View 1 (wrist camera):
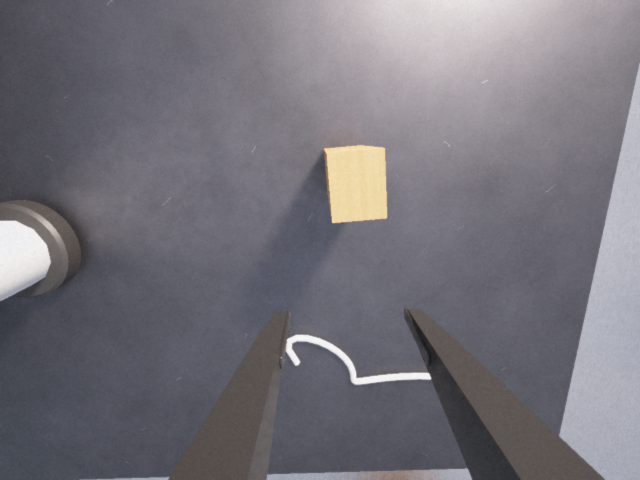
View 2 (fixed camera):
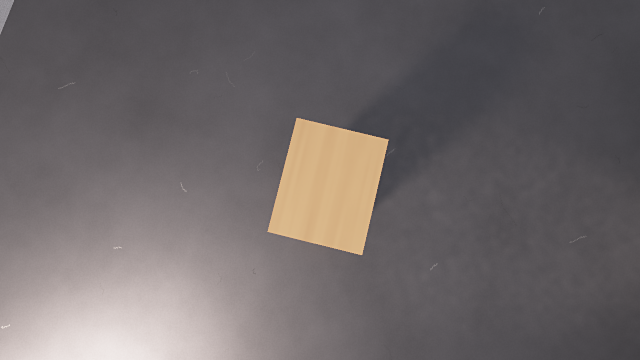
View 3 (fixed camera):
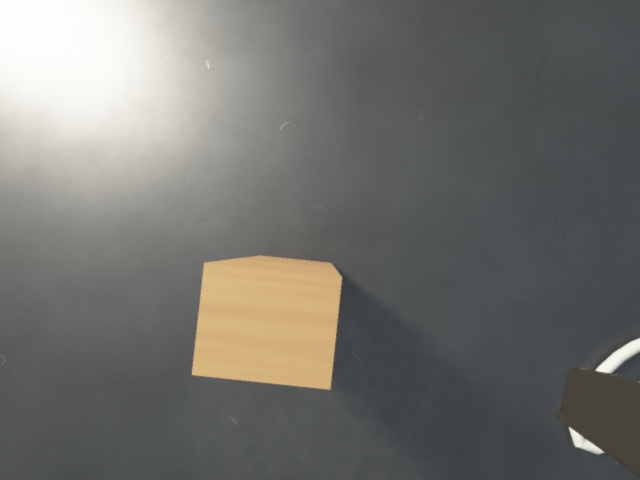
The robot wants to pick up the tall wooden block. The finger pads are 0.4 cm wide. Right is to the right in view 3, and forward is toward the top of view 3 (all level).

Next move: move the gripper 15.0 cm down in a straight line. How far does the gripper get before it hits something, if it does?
All the way
